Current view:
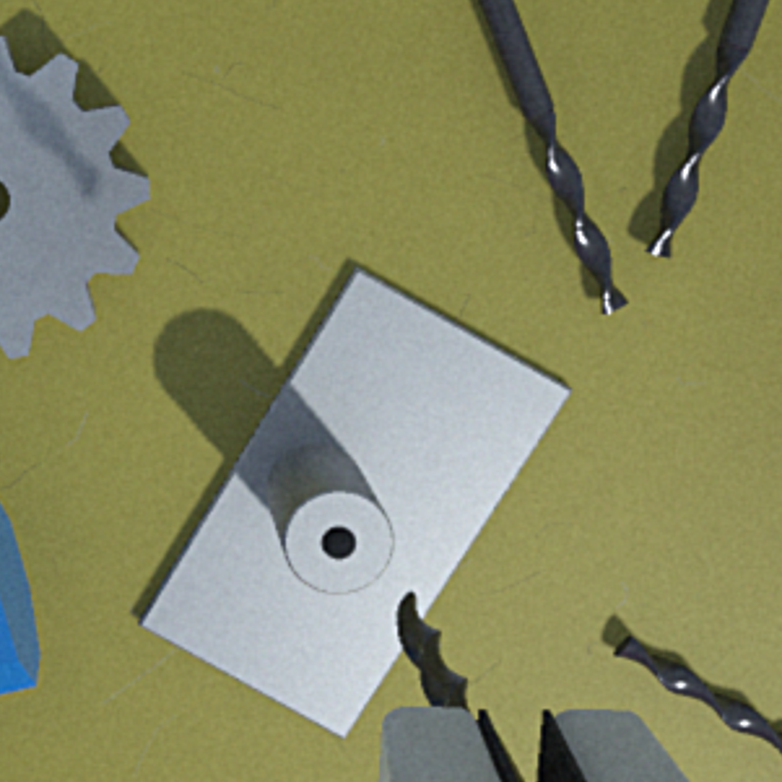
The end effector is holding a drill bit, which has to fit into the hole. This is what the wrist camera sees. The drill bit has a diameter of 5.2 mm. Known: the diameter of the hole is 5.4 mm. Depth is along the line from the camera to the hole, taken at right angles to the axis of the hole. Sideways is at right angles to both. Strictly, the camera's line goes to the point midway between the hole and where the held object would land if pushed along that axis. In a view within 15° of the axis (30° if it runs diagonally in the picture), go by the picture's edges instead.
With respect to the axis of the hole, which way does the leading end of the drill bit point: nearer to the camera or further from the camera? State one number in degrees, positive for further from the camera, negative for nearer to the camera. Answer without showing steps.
0

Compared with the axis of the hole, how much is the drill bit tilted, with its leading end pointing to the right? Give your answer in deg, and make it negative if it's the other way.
0

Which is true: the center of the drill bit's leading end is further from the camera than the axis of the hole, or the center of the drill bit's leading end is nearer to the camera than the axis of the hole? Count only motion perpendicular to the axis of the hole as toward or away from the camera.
Nearer

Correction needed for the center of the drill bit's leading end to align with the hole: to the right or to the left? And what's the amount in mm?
Left, 4 mm

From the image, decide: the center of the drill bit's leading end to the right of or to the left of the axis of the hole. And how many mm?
Right, 4 mm
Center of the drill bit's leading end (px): x=406, y=609
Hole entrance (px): x=338, y=542
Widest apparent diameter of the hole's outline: 36 px
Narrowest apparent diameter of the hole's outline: 33 px
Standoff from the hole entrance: 37 mm
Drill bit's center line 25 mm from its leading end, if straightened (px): x=452, y=699
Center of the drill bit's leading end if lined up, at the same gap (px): x=383, y=642
